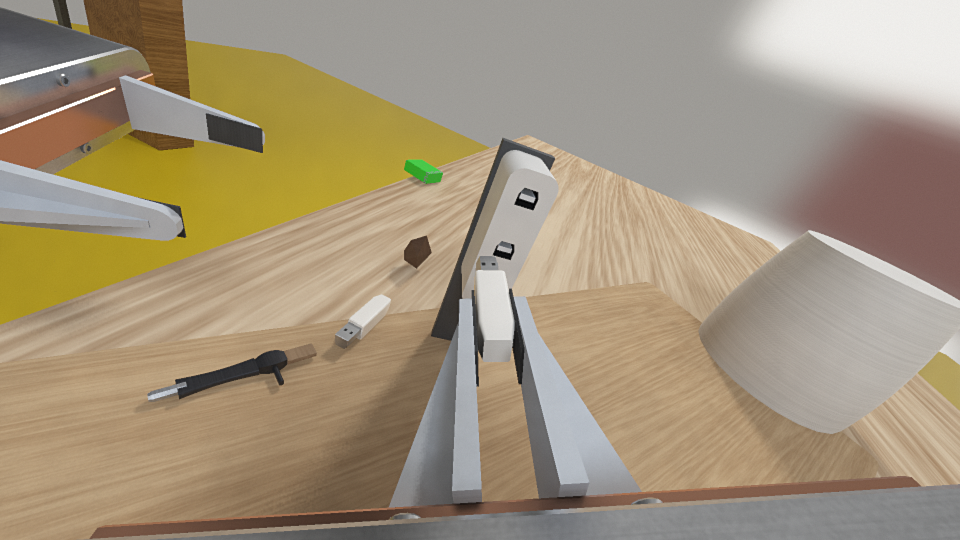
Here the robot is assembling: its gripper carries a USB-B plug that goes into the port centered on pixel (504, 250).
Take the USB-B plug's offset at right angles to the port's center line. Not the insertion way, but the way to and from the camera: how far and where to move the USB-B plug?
10.5 mm farther from the camera
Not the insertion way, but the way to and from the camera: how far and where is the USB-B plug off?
10.5 mm too close to the camera
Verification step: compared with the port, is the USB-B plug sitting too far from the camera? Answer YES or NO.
NO
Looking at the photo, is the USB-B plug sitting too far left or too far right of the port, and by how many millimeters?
Too far left, 8.1 mm
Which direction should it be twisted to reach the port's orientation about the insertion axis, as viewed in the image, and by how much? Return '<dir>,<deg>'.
clockwise,16
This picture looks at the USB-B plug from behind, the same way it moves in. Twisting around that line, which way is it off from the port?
Counterclockwise.
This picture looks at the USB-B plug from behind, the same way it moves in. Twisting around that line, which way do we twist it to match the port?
Clockwise.
